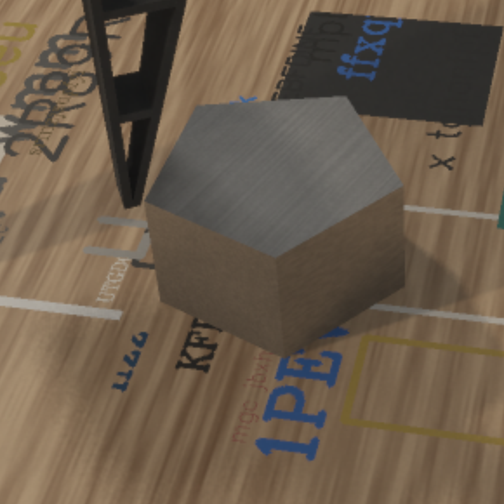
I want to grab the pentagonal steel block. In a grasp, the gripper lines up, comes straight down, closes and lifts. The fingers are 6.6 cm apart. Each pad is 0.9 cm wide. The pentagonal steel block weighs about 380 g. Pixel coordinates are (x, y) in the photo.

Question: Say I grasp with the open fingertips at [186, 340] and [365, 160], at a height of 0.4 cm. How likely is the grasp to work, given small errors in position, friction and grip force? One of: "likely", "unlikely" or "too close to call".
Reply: likely
